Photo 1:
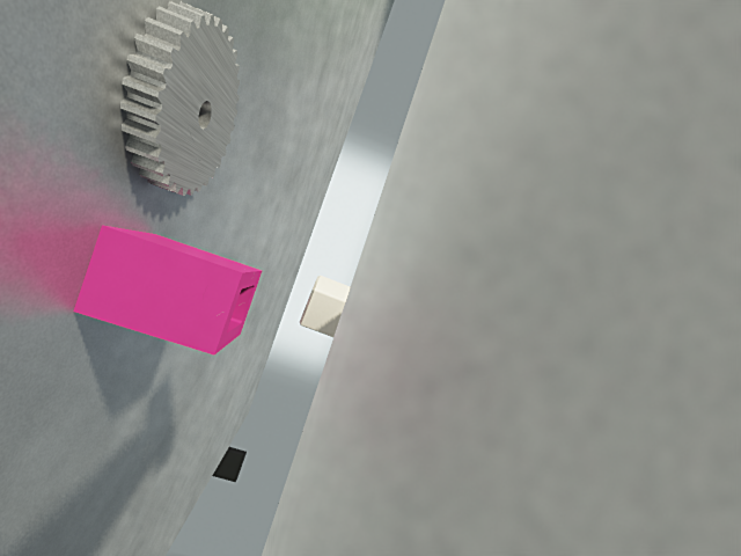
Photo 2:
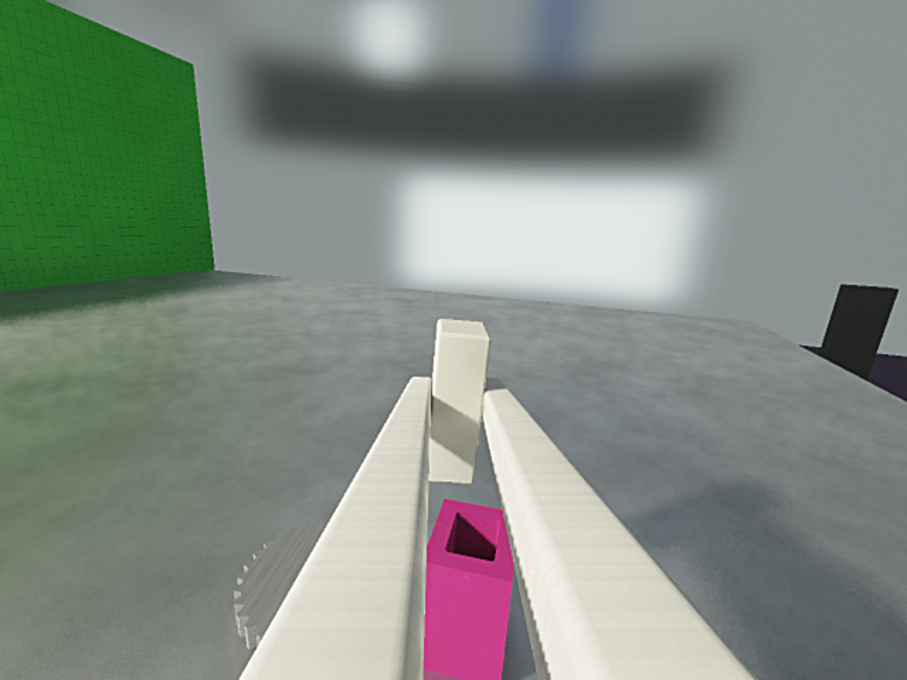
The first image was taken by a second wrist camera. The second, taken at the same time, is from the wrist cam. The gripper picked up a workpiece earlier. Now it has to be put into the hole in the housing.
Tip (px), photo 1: [308, 298]

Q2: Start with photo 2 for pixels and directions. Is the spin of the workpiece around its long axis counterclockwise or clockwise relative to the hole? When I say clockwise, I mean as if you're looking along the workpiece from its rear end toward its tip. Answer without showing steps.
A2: Counterclockwise

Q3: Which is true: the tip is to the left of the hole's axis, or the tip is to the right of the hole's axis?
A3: Left
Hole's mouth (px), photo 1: [241, 307]
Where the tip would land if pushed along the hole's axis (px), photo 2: [445, 521]

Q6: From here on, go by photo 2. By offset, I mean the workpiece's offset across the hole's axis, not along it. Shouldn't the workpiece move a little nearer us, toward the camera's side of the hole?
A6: Yes

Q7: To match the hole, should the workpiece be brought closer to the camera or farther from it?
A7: Closer
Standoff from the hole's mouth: 20 mm
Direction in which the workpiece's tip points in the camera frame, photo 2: [-0.09, 0.96, 0.28]

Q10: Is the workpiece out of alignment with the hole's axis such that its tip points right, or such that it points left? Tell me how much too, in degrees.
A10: 2.4 deg left

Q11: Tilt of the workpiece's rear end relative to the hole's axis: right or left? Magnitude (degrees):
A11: 2.4 deg right
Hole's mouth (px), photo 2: [474, 534]
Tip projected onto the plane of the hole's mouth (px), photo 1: [253, 279]
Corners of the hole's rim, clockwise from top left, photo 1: [241, 289], [254, 285], [241, 323], [226, 333]
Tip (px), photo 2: [448, 467]
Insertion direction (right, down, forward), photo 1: [-0.94, -0.33, -0.10]
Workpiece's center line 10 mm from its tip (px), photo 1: [335, 308]
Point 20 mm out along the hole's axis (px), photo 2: [478, 478]
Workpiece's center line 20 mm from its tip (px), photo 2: [454, 407]
